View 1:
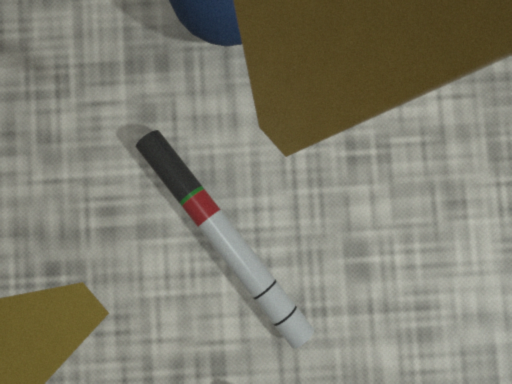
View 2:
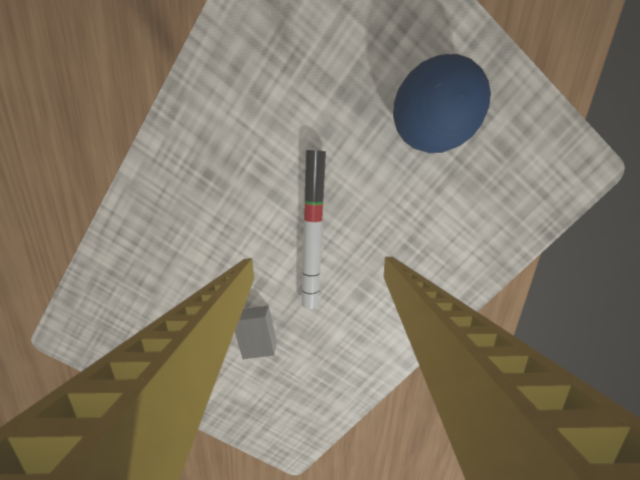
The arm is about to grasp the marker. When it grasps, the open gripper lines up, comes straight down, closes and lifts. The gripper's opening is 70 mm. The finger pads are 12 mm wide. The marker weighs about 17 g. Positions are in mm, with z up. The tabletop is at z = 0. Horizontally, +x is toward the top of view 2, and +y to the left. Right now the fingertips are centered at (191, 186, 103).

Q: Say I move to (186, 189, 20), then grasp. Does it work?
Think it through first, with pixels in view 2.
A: Open fingertips: (272, 232) and (356, 231)
Their height above the table: 20 mm
Way in: clear.
Between the pads: nothing. They close 4 mm short of it.
Answer: No
